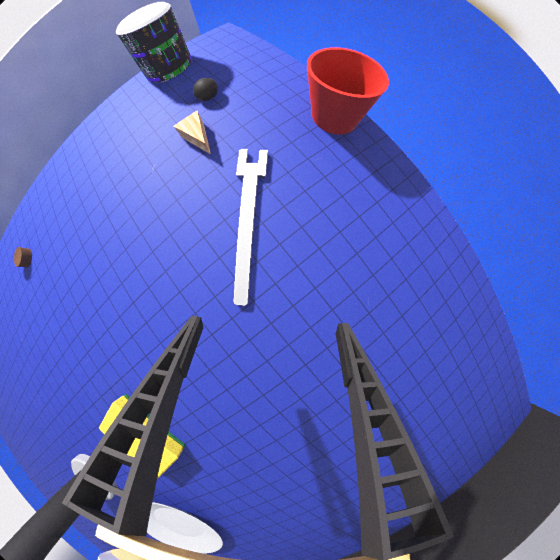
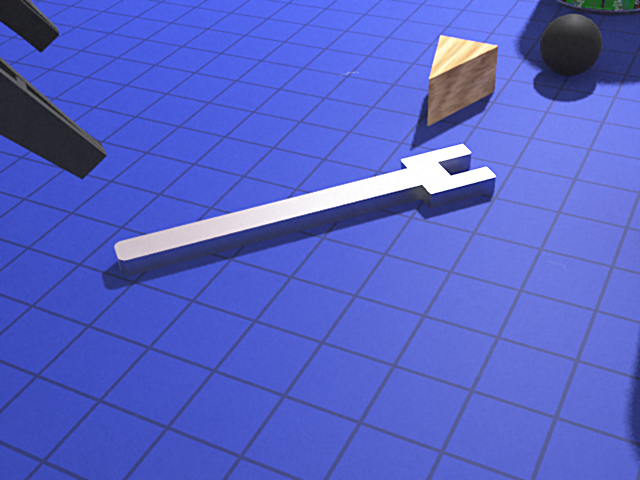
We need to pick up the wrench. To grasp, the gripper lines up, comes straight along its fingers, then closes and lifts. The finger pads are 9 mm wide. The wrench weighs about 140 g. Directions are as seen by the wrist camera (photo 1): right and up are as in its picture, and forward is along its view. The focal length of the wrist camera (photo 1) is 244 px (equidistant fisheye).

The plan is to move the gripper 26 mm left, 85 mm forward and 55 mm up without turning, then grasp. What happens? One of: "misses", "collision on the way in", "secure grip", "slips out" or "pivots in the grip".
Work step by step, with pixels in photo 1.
Open fingertips: [204, 248] and [288, 250]
Their height above the table: 7 mm
Way in: clear.
The fingers overlap it by 4 mm from their tips.
Width at the pads: 12 mm
Once gripped, the pads press on it head-on.
Weight: about 140 g
Center of mass: [247, 215]
The pads can hold that.
Answer: secure grip

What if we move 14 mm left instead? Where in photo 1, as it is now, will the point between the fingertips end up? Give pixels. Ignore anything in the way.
[244, 325]

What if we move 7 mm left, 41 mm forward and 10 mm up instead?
[261, 302]
